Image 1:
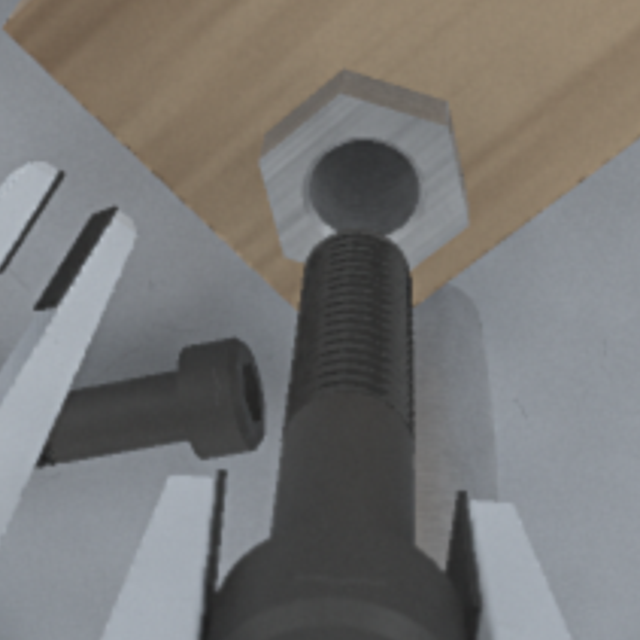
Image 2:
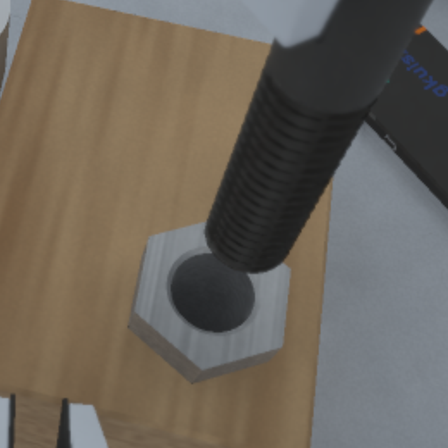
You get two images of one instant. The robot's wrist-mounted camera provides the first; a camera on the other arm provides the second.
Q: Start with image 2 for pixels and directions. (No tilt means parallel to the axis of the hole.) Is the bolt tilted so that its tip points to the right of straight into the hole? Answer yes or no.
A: yes
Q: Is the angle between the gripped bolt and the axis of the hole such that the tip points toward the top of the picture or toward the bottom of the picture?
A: down
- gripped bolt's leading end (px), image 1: (357, 275)
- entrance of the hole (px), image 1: (364, 193)
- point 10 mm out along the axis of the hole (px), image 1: (361, 233)
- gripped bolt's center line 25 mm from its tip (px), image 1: (351, 393)
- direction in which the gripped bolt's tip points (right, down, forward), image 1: [0.04, -0.35, 0.94]
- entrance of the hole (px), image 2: (214, 289)
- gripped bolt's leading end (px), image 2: (247, 237)
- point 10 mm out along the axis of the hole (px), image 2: (229, 264)
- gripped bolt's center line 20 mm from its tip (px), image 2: (286, 152)
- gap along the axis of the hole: 19.5 mm
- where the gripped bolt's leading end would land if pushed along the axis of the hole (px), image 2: (213, 289)
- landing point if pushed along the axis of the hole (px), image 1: (364, 193)
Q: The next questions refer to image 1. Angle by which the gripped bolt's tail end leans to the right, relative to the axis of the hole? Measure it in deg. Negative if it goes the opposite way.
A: +1
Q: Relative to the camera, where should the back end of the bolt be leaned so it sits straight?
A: Away from the camera
